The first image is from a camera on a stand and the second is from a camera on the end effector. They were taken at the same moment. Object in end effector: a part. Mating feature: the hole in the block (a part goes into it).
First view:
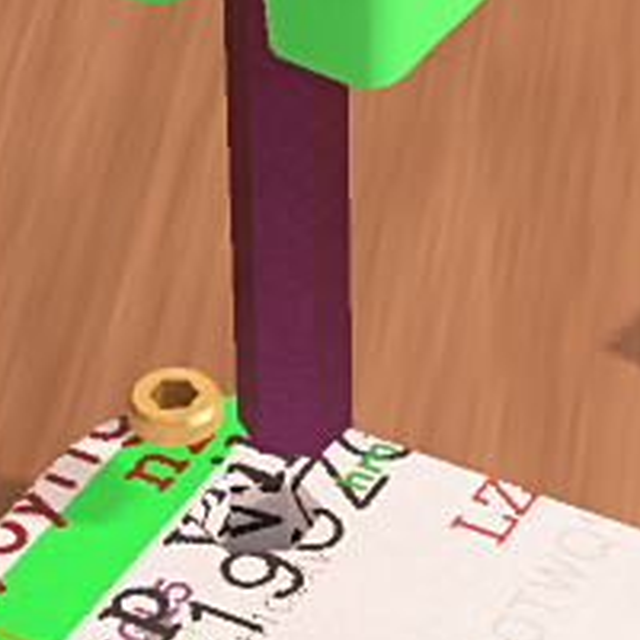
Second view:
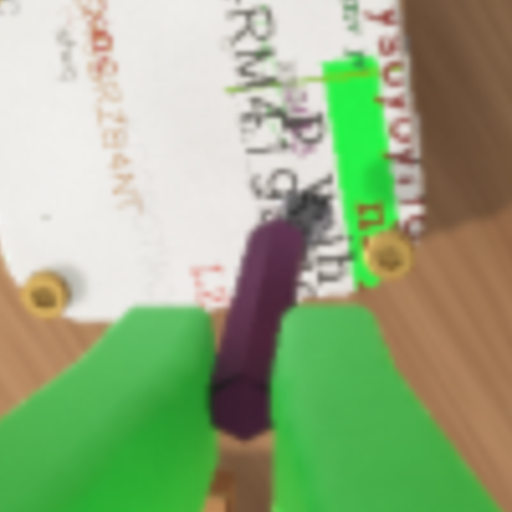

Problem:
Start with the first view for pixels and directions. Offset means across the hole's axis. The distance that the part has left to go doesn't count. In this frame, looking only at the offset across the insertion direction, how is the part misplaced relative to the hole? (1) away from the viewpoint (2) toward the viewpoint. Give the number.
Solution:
2
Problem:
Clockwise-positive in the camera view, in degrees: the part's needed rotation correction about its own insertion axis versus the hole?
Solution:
-8°
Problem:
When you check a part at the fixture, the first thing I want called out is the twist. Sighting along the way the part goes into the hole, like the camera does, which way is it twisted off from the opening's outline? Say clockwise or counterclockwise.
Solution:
clockwise
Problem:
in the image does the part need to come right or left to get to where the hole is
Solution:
left
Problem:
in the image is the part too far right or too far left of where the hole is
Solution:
too far right
